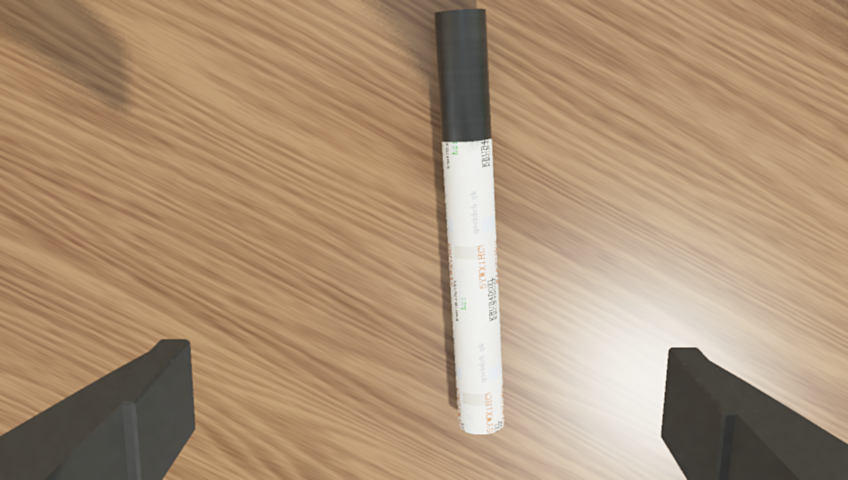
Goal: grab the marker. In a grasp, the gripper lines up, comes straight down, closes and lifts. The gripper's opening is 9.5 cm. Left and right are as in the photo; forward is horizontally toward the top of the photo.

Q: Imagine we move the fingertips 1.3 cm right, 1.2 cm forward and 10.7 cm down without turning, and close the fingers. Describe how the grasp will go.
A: It's held firmly, and lifts cleanly.

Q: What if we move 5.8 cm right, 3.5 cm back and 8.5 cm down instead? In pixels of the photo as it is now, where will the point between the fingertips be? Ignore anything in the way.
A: [608, 380]

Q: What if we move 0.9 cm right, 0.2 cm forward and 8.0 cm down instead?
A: [459, 274]

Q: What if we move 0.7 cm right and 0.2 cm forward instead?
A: [463, 381]

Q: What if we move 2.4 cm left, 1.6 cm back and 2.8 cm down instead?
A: [330, 402]

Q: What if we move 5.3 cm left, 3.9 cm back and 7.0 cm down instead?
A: [255, 410]
